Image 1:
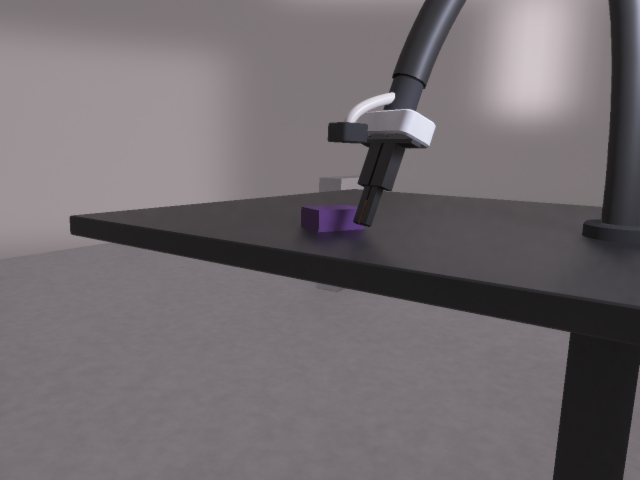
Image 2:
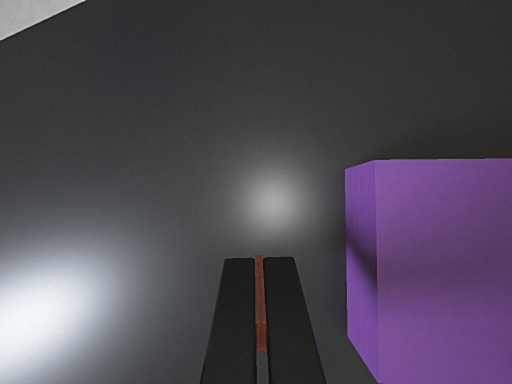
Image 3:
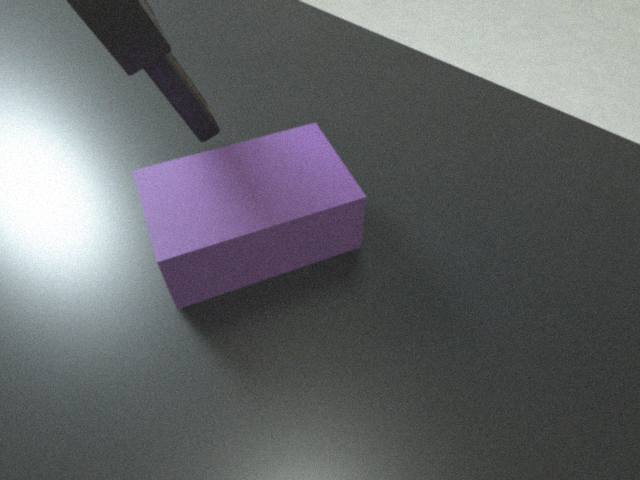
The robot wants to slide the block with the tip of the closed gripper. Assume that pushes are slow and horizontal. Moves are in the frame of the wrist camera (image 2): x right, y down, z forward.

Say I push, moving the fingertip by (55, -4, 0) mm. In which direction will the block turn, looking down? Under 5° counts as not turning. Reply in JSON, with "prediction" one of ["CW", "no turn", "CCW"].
{"prediction": "no turn"}

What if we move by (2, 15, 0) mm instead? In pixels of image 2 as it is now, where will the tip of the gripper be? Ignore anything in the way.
(265, 303)

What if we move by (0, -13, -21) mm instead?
(259, 246)

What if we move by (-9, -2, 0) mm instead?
(236, 261)
